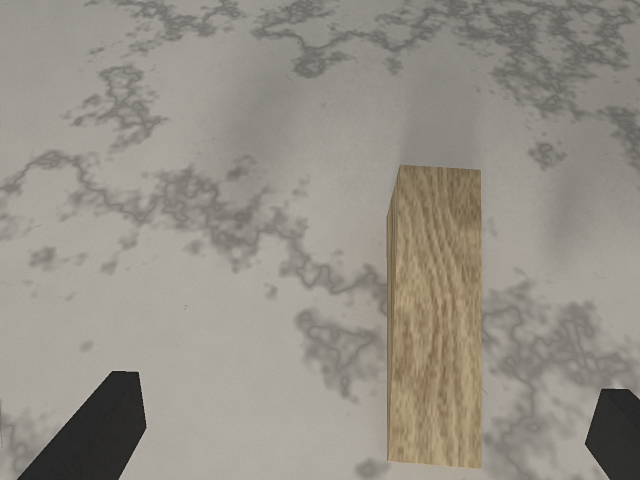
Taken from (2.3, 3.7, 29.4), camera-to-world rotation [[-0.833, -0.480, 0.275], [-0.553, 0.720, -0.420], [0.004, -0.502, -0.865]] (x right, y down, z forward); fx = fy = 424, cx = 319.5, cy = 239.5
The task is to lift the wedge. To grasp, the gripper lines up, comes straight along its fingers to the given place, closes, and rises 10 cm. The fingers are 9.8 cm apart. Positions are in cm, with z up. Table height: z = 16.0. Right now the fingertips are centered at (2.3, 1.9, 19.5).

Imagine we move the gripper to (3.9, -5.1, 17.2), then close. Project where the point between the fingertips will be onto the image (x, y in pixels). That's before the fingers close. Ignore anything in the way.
(422, 212)

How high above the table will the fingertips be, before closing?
1.2 cm

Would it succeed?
Yes.

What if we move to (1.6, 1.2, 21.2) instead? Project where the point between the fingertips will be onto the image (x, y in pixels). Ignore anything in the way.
(426, 384)
